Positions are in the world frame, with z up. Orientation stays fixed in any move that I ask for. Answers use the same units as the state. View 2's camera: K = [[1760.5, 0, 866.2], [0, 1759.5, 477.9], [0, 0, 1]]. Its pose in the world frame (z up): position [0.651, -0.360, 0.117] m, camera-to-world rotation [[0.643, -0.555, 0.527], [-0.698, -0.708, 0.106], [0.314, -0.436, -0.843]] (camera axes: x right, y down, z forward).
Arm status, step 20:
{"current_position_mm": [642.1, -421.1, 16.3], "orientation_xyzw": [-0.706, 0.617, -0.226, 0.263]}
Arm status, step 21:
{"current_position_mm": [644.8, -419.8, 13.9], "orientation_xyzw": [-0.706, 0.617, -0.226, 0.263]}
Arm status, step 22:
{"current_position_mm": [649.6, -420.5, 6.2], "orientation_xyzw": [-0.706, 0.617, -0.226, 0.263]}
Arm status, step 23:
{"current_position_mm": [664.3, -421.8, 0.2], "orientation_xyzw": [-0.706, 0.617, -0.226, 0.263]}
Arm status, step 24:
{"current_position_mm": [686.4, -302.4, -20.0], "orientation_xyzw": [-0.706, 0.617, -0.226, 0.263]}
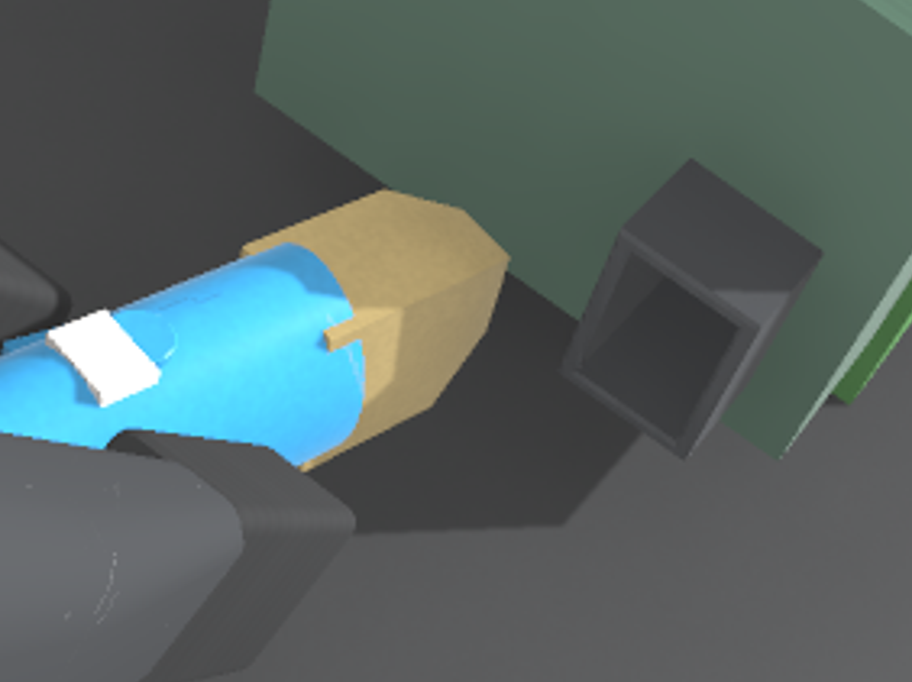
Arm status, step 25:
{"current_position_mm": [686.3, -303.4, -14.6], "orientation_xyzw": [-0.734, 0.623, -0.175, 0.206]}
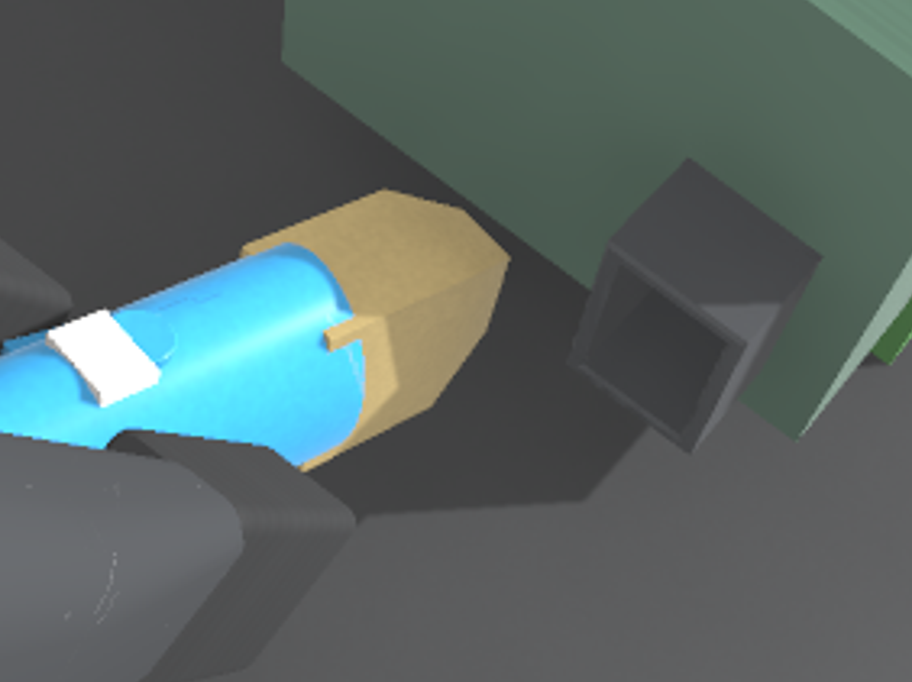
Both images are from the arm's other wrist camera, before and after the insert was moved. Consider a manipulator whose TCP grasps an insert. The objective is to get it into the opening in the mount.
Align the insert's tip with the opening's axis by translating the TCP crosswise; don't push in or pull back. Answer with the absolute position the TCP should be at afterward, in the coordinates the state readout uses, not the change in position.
[689.4, -320.1, -12.7]
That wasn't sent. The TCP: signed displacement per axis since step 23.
[22.0, 118.4, -14.8]
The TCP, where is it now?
[686.3, -303.4, -14.6]
